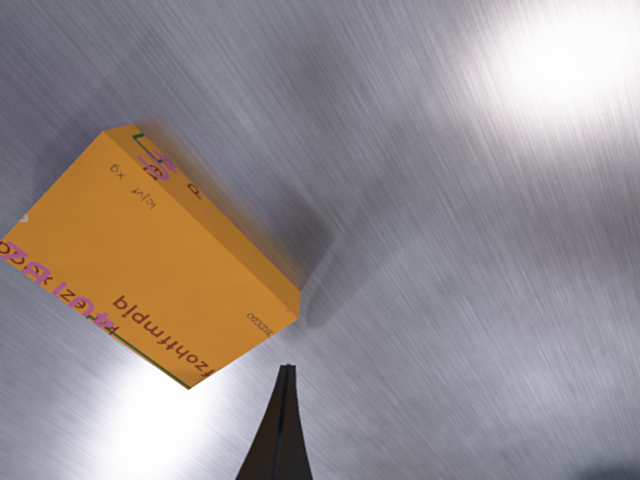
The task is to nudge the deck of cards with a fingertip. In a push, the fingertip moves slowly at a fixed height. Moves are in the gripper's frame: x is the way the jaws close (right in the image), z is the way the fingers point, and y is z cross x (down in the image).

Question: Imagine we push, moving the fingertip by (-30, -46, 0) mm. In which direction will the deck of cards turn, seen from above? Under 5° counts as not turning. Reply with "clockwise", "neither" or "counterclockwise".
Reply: counterclockwise

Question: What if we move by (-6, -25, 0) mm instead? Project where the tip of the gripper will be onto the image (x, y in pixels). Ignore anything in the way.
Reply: (273, 329)

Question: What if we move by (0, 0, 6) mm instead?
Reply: (289, 362)

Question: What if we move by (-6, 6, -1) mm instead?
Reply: (276, 383)
